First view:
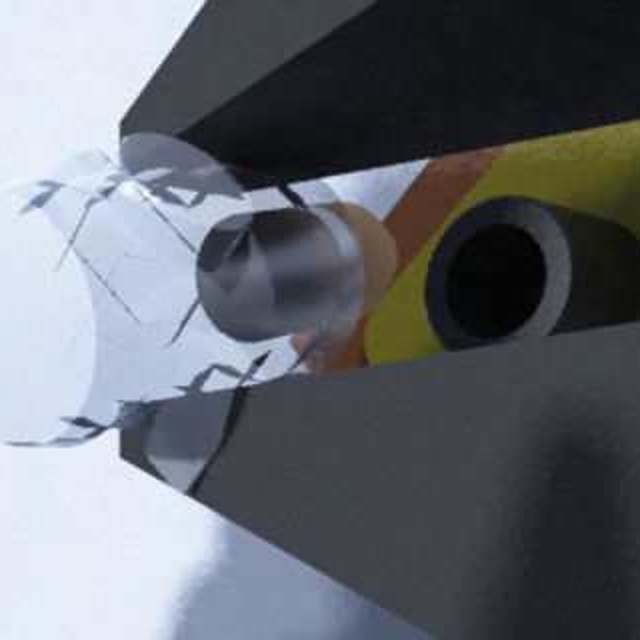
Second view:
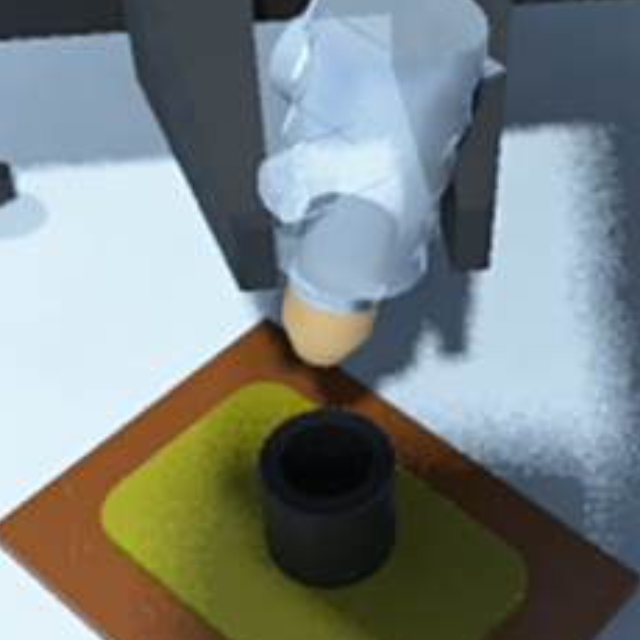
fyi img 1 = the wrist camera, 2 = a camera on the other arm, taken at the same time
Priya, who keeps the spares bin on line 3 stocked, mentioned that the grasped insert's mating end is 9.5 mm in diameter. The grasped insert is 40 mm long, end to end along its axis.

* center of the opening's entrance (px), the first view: (494, 281)
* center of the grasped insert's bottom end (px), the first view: (369, 256)
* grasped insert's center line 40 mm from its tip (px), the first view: (8, 322)
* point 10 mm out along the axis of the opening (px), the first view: (429, 269)
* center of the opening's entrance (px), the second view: (326, 460)
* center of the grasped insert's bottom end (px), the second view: (319, 348)
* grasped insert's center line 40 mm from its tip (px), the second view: (403, 11)
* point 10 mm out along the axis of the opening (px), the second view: (323, 405)
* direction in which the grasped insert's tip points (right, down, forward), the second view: [-0.23, 0.74, 0.63]
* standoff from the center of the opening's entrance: 19.0 mm
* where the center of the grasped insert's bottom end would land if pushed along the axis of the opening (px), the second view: (326, 457)
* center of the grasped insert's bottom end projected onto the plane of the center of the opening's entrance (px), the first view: (498, 280)

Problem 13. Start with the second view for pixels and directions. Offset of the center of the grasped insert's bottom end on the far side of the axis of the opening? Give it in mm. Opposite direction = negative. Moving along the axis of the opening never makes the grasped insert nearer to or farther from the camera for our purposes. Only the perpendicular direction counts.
0.5

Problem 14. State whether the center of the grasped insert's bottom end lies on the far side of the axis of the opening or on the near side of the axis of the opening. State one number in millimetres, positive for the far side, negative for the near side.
0.5

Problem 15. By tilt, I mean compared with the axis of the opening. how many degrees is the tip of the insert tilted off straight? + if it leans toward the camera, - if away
+6.2°

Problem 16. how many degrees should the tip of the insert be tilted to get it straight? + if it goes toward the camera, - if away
-6.2°

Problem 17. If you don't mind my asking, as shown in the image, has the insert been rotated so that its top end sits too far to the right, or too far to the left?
Its top end sits 13.0° too far to the right.

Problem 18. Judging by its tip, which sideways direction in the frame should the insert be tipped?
Right
